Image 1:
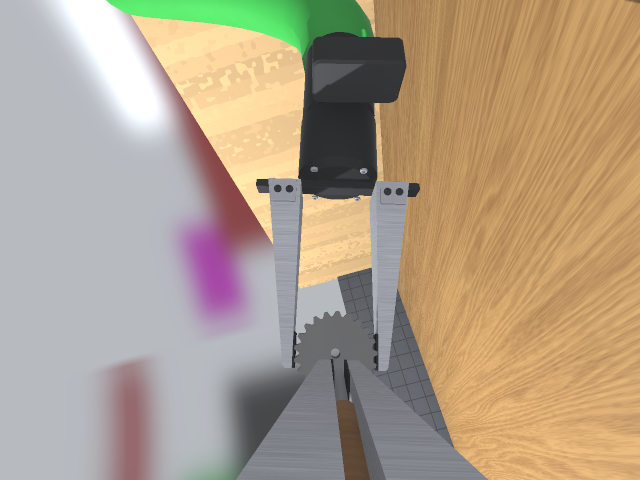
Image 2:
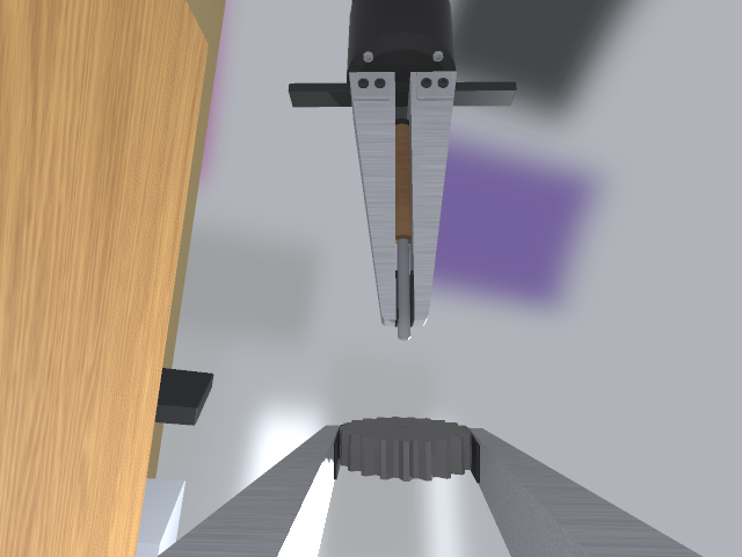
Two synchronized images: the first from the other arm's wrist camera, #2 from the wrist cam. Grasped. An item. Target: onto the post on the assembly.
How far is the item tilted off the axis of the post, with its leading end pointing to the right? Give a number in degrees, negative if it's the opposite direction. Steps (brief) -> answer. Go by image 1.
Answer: Leading end at (335, 353)
10 mm back along its center line: (334, 352)
If it were straight, that would be at (334, 349)
The difference has a component of 0.5 px to the left
At about 1.59 px/mm, that's 0.5 / 1.59 = 0.3 mm
Its back end leans asin(0.3 / 10) = 2° that way, so its leading end points to the right
Answer: 2

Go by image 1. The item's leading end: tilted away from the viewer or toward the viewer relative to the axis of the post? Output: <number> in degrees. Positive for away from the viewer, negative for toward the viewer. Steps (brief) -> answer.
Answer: Leading end at (335, 353)
10 mm back along its center line: (334, 352)
If it were straight, that would be at (334, 349)
The difference has a component of 2.9 px away from the viewer
At about 1.61 px/mm, that's 2.9 / 1.61 = 1.8 mm
Its back end leans asin(1.8 / 10) = 10° that way, so its leading end points toward the viewer
Answer: -10
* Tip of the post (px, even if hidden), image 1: (337, 371)
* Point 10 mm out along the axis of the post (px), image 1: (336, 364)
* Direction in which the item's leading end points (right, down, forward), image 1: [0.00, -0.23, -0.97]
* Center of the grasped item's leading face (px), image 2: (404, 427)
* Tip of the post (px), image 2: (404, 339)
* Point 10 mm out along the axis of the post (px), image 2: (404, 363)
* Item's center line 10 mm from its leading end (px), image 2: (404, 454)
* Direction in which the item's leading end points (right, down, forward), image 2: [0.01, -0.98, 0.18]
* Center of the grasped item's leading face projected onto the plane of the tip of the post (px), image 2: (403, 340)
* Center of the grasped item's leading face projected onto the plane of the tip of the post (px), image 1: (338, 373)
